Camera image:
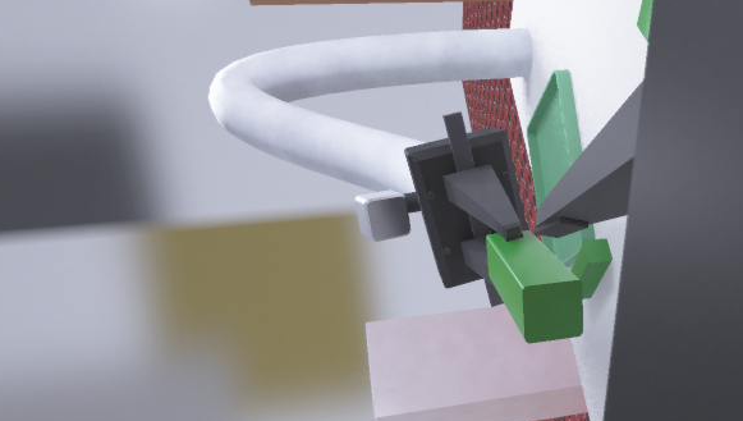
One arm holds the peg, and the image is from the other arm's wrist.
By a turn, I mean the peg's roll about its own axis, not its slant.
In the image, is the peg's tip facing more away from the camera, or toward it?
Toward

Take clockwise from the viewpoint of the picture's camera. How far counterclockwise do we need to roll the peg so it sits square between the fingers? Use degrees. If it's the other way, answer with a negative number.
+9

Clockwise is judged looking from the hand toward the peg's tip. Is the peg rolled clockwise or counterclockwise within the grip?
Counterclockwise

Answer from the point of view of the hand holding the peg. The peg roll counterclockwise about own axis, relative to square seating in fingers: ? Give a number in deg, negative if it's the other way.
+9
